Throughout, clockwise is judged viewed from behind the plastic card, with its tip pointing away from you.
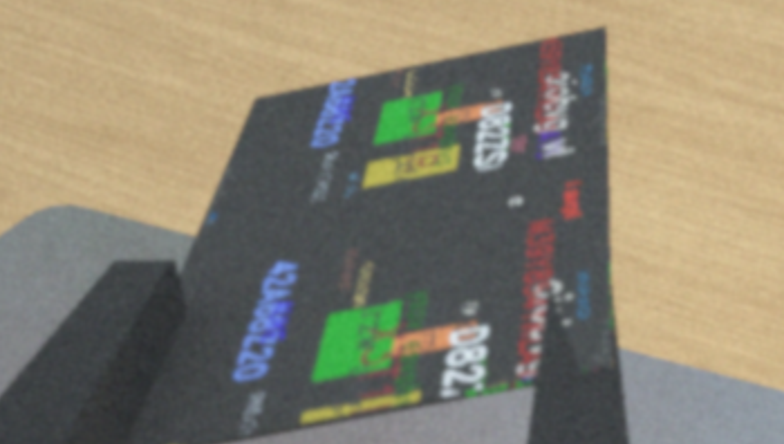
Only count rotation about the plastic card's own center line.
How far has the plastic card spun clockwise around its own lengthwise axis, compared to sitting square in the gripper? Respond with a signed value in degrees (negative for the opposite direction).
-11
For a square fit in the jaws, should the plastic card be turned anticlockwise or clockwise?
clockwise
